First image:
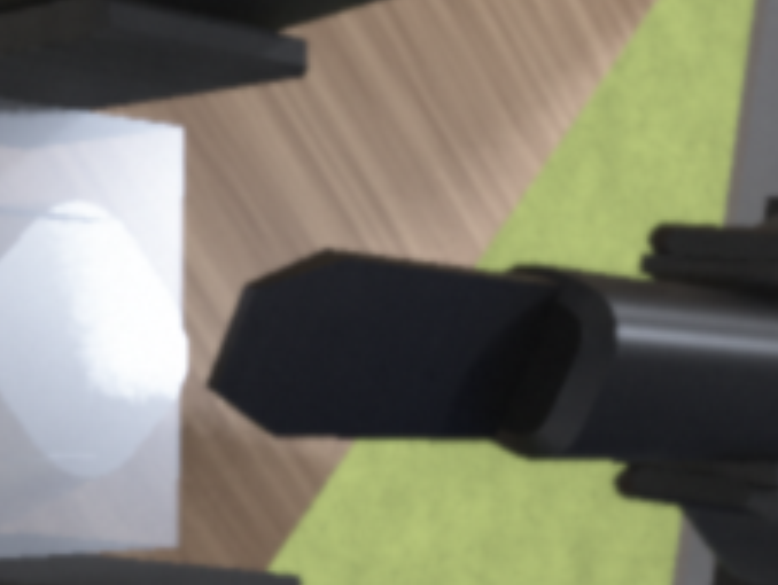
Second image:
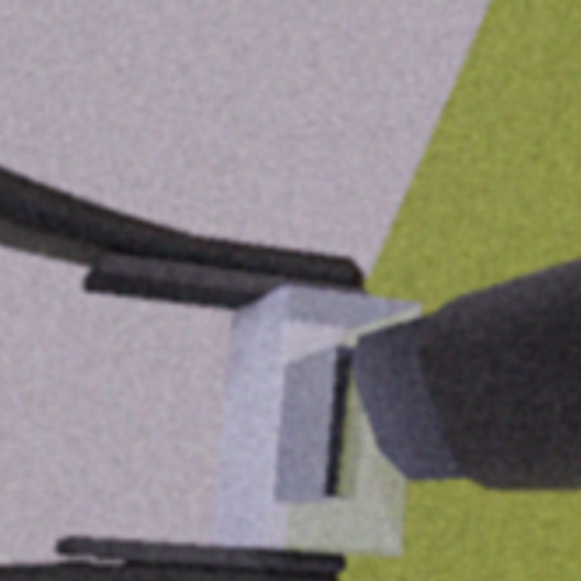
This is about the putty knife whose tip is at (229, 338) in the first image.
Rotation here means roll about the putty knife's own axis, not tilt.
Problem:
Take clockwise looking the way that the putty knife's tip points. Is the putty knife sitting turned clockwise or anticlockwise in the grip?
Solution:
Anticlockwise
